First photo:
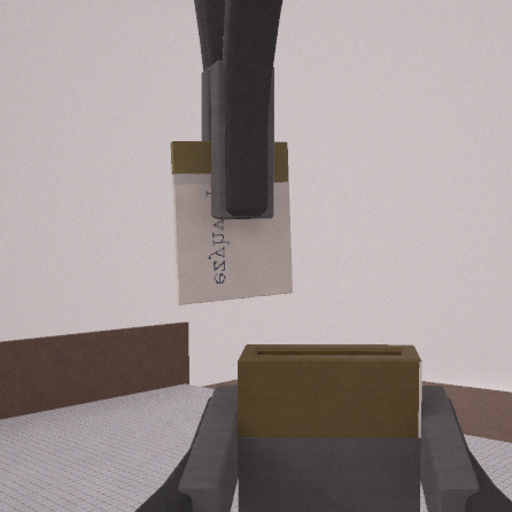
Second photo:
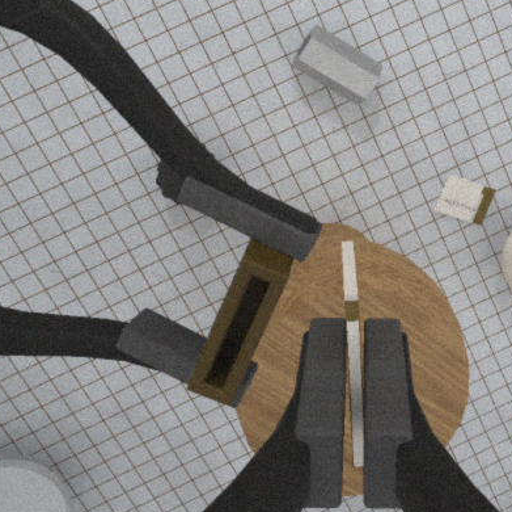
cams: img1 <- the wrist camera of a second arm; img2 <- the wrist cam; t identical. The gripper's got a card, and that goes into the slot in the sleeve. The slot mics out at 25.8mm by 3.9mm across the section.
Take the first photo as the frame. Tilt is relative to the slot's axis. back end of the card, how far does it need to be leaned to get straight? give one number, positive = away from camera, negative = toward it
-1.9°

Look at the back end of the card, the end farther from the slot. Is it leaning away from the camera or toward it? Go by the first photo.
Away

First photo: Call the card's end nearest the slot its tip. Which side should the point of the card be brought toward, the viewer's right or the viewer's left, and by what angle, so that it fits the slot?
The viewer's left, 2.1°

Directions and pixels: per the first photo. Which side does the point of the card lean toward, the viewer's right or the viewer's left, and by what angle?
The viewer's right, 2.1°

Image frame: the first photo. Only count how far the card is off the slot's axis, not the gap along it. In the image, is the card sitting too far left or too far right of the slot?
Left

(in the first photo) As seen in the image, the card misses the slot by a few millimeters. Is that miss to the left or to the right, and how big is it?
To the left, 18 mm

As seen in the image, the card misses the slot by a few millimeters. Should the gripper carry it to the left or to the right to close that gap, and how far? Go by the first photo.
To the right, 18 mm

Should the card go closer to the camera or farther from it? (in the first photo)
Closer
